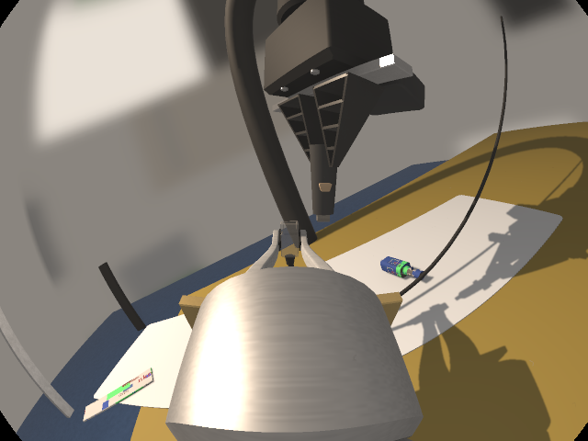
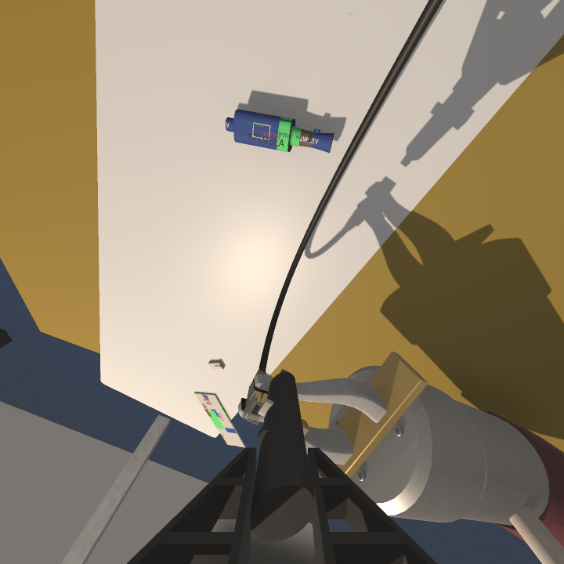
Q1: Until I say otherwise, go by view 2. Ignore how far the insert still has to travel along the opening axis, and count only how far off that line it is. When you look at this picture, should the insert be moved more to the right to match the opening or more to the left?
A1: left
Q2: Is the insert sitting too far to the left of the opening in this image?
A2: No
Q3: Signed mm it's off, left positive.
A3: -10.0 mm
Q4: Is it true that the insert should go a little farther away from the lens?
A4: Yes
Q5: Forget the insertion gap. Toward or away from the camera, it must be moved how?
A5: Away from the camera
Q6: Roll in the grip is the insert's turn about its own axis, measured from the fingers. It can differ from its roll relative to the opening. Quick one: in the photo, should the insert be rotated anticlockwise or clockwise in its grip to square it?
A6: It should be rotated anticlockwise in its grip.
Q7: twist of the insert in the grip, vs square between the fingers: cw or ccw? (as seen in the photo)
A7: cw
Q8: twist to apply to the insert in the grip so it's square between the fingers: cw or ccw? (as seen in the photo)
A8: ccw
